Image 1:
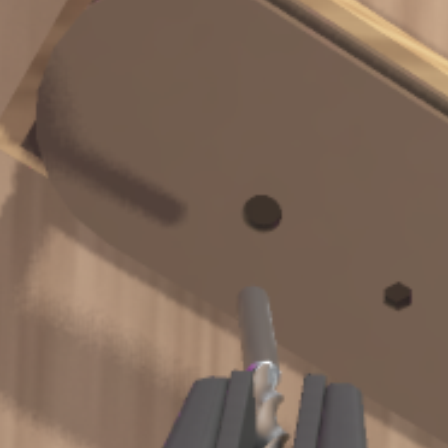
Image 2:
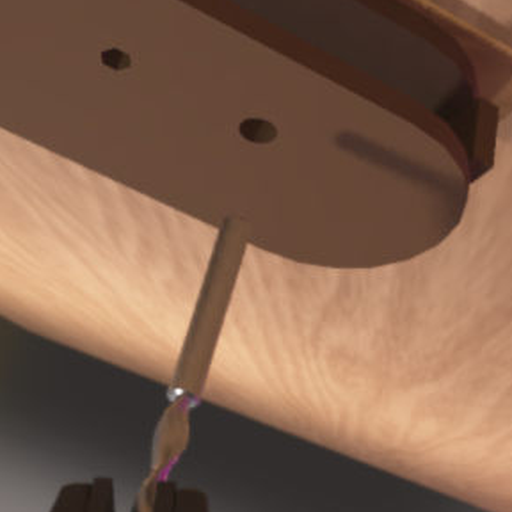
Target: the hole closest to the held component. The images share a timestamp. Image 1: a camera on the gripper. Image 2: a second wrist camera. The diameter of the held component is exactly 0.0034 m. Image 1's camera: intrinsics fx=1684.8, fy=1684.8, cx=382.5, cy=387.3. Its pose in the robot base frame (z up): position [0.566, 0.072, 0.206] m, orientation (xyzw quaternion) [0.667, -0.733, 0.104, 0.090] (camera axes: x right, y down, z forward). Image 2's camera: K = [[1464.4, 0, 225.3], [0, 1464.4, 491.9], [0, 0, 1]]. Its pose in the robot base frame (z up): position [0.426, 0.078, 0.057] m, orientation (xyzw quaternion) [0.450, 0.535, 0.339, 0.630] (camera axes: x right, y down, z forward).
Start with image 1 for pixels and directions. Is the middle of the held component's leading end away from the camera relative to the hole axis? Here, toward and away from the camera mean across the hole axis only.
Yes

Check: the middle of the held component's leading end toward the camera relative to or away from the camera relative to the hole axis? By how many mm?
Away, 4 mm

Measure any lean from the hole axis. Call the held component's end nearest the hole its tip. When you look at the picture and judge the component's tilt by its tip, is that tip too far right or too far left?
The tip is too far left.
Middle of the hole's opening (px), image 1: [261, 214]
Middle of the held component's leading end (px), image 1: [252, 300]
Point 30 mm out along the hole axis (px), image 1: [245, 303]
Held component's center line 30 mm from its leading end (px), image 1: [267, 412]
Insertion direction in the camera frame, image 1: [-0.01, -0.38, 0.92]
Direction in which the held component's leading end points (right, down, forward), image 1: [-0.12, -0.38, 0.92]
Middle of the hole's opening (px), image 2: [258, 130]
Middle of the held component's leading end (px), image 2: [237, 223]
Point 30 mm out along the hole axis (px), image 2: [217, 356]
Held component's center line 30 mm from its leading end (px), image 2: [161, 469]
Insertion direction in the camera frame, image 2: [0.15, -0.90, 0.42]
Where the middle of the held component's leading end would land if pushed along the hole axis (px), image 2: [259, 104]
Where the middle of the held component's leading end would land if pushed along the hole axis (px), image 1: [260, 252]
